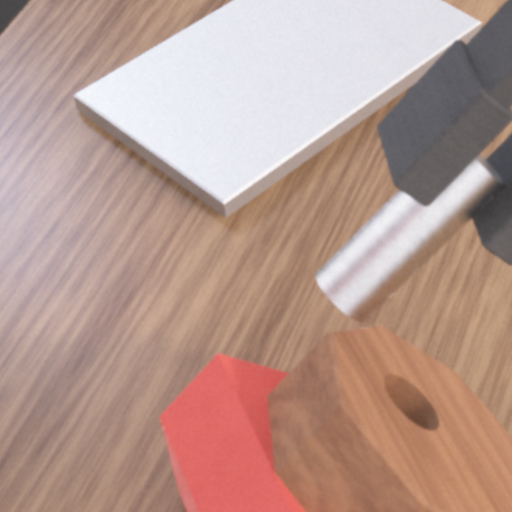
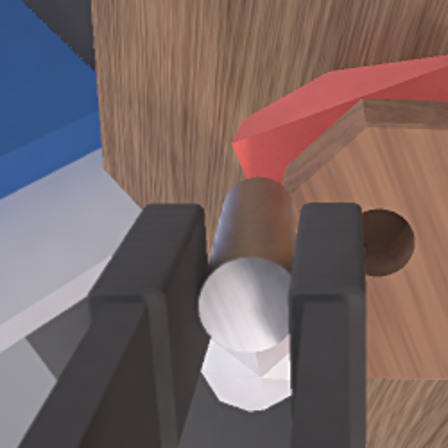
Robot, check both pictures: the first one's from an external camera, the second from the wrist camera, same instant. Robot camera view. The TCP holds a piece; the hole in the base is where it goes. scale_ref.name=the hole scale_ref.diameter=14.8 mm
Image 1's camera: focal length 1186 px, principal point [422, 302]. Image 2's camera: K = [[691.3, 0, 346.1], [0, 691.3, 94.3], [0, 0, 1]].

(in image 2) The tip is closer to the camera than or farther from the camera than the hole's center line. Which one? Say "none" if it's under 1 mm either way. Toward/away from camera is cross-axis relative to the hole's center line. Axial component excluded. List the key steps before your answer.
Image 2: tip at [258, 211], hole at [378, 243]
Image 1: tip at [340, 297], hole at [411, 402]
Let g be the gap along the axis, d the offset away from image 2's camera, and s the offset to the right in image 2
s ≈ -23.4 mm
In image 2 it looks -8.3 mm out along the axis: 0.44 g + 0.88 d + 0.17 s = -8.3
In image 1 it looks 4.3 mm out along the axis: 0.92 g - 0.32 d + 0.2 s = 4.3
Solving: g = 6.9 mm, d = -8.3 mm
=> Closer

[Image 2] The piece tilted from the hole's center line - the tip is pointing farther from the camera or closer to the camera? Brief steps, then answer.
If it were straight, the piece would be seen about 24° from end-on
It's seen about 19° from end-on
Its back end leans 24 - 19 = 5° closer to the camera, so its tip points farther from the camera
=> Farther

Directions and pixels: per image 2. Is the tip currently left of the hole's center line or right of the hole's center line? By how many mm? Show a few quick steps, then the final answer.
Tip at [258, 211], hole at [378, 243]
Gap along the axis ≈ 6.9 mm
Pushed straight in, it lands at [262, 197]
Its miss has a component of 118.2 px left
Scale that way ≈ 5.04 px/mm
Offset = 118.2 / 5.04 = 23.5 mm
=> Left, 23.5 mm
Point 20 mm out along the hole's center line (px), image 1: [479, 335]
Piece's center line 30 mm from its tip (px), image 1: [450, 190]
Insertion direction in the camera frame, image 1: [-0.66, 0.67, 0.32]
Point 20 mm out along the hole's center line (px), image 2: [384, 294]
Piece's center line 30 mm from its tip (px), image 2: [252, 279]
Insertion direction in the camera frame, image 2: [-0.01, -0.24, 0.97]
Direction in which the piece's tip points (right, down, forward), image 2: [-0.09, -0.16, 0.98]
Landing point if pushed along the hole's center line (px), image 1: [318, 320]
